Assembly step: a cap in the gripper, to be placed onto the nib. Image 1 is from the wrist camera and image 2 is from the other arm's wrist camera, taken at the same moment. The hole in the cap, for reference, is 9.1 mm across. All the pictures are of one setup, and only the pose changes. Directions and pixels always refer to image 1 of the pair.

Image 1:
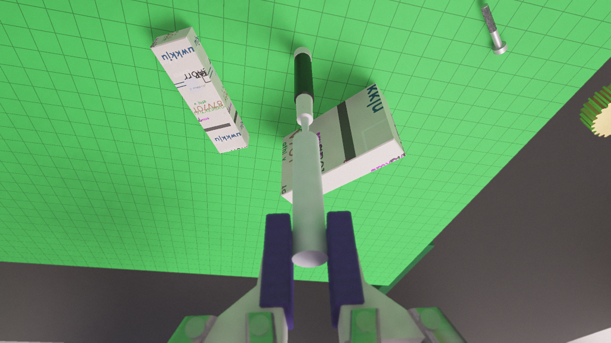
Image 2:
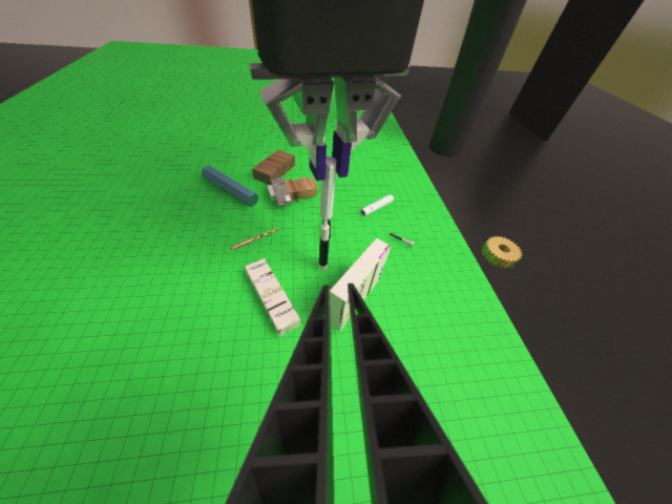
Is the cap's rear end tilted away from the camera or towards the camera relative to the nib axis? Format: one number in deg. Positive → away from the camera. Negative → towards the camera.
0.0
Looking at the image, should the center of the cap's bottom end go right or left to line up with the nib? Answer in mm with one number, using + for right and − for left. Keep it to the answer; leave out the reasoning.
0.0
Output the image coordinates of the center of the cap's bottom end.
(305, 140)
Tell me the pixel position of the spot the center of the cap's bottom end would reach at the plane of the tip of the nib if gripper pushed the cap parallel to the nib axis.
(305, 134)

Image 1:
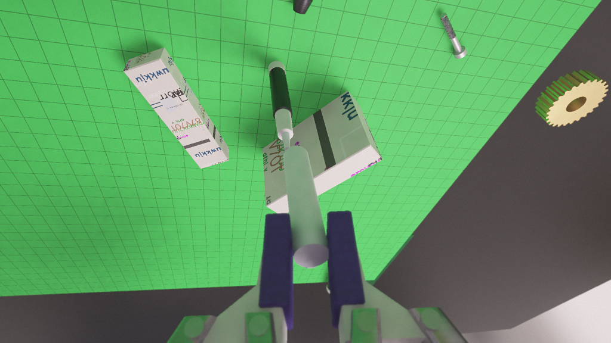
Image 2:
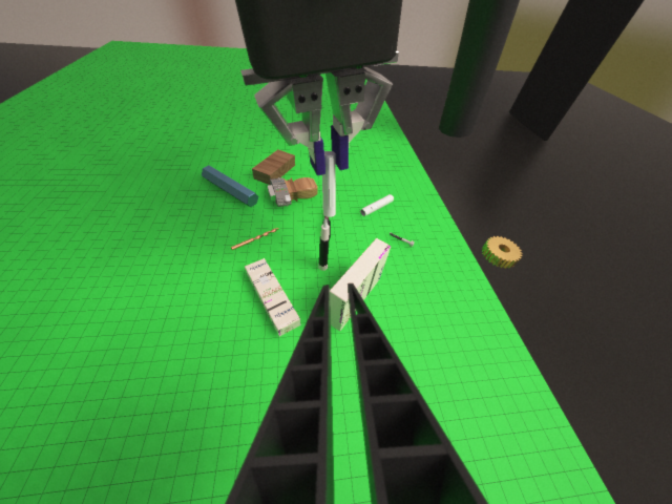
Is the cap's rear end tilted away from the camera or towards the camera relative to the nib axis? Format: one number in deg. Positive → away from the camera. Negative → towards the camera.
-10.6
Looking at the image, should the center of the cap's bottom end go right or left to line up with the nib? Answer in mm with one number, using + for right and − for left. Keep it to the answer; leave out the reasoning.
-3.2
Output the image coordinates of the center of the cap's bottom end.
(295, 156)
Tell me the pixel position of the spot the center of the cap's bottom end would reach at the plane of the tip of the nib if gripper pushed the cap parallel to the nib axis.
(294, 148)

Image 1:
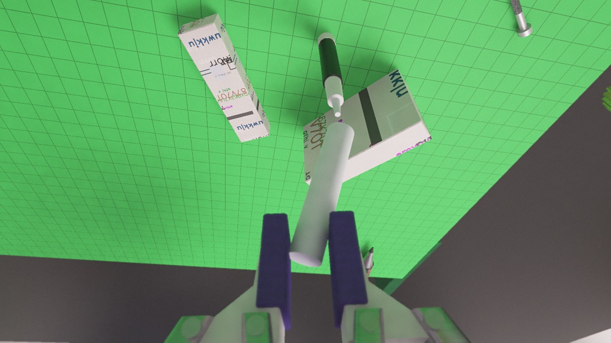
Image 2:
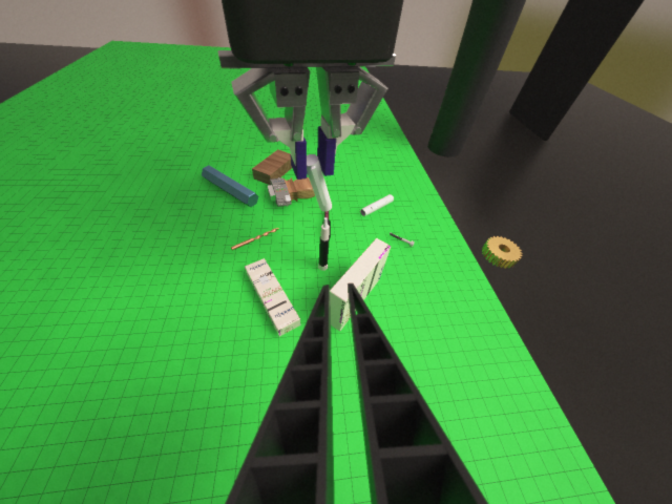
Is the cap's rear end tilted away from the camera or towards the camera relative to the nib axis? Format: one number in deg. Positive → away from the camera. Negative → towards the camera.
+5.2
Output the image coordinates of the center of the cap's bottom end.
(340, 131)
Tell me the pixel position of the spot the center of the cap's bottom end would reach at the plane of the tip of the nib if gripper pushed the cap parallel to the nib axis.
(337, 112)

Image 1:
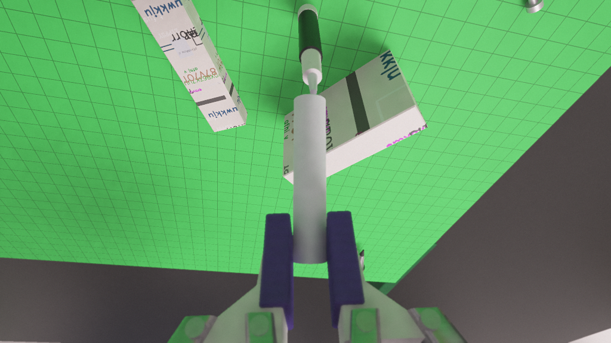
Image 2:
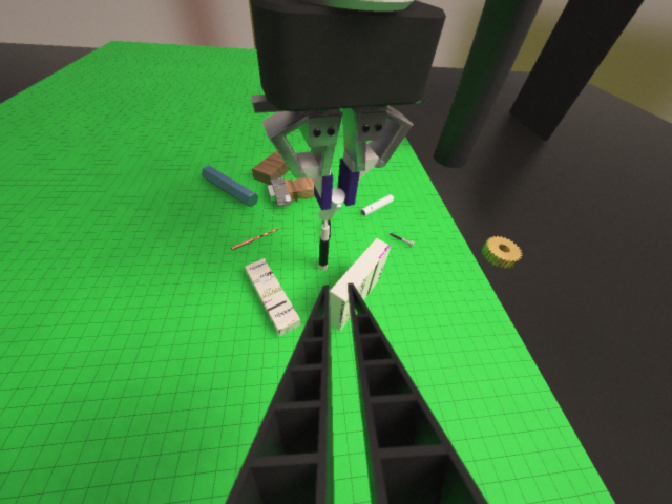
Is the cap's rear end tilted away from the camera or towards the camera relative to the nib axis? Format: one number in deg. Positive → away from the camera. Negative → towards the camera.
+34.8
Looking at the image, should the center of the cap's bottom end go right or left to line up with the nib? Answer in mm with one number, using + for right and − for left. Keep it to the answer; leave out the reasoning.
+1.5
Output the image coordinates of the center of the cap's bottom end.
(309, 99)
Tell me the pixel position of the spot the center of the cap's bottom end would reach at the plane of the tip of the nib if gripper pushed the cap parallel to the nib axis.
(309, 91)

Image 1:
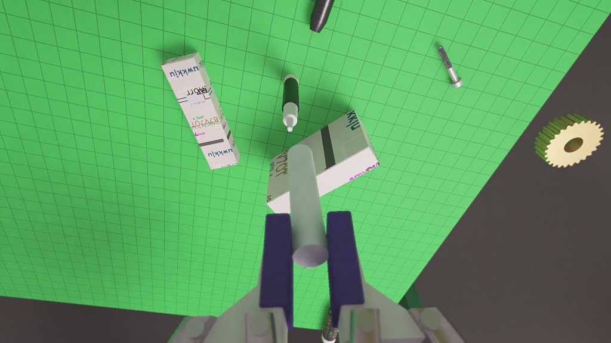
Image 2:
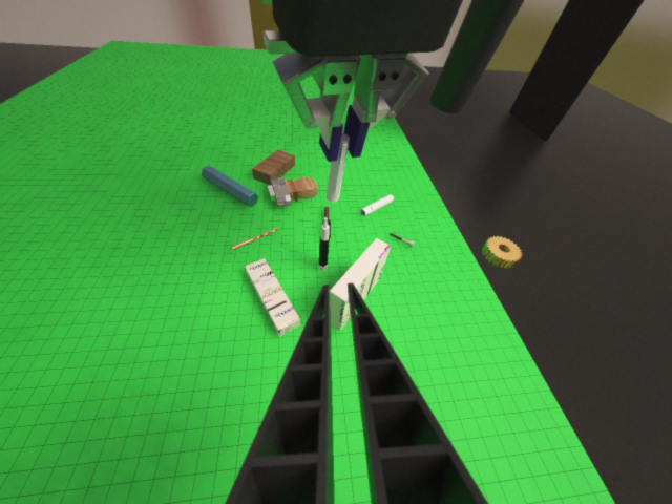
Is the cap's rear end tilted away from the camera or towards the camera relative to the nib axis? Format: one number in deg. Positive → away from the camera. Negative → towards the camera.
+2.5
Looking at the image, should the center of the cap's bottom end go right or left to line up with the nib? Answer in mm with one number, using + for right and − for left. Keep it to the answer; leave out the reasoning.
-4.8
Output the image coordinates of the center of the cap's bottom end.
(299, 154)
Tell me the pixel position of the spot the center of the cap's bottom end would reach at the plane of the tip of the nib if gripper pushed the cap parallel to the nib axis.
(299, 130)
